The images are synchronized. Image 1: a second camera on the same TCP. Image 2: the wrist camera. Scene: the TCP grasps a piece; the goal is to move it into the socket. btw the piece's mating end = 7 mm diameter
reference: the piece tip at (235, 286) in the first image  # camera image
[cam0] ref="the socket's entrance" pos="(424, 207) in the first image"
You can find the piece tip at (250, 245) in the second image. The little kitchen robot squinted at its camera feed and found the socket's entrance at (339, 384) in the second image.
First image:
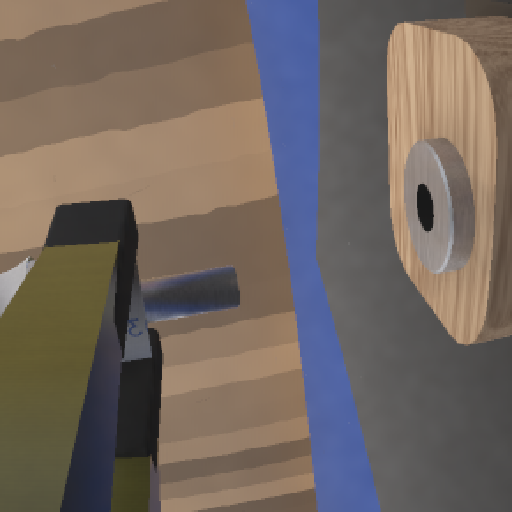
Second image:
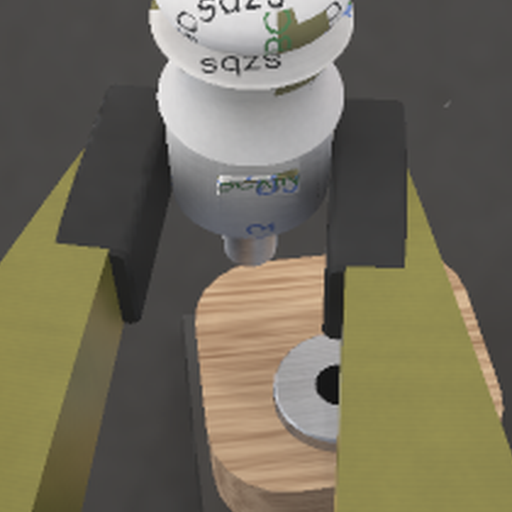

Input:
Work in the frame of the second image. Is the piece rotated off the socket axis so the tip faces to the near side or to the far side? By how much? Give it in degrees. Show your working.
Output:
Tip at (250, 245)
30 mm back along its center line: (250, 103)
If it were straight, that would be at (246, 79)
The difference has a component of 22.4 px to the near side
At about 6.1 px/mm, that's 22.4 / 6.1 = 3.7 mm
Its rear end leans asin(3.7 / 30) = 7° that way, so its tip points to the far side
Answer: 7 degrees to the far side
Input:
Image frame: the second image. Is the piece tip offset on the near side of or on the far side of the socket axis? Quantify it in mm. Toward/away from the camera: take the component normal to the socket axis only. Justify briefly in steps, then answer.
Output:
The second image: tip at (250, 245), socket at (339, 384)
The first image: tip at (235, 286), socket at (424, 207)
Let g be the gap along the axis, d the offset away from the second image's camera, and s the offset to the right in the second image
s ≈ -13.4 mm
In the second image it looks 17.3 mm out along the axis: 0.49 g + 0.87 d + 0.08 s = 17.3
In the first image it looks 31.6 mm out along the axis: 0.94 g + 0.28 d - 0.19 s = 31.6
Solving: g = 29.6 mm, d = 4.5 mm
Answer: 4.5 mm to the far side
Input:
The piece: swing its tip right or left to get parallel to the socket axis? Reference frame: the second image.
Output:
Right
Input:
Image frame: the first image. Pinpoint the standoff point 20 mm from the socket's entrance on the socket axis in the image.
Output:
(297, 225)
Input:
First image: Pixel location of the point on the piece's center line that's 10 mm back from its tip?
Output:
(175, 296)
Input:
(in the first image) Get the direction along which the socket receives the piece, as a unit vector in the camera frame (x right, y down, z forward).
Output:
[0.99, -0.12, -0.04]
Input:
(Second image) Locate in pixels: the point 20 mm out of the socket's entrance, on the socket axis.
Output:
(346, 315)
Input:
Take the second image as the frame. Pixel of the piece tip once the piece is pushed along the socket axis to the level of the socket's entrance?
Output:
(254, 357)
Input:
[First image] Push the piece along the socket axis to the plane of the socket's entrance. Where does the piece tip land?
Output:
(408, 261)
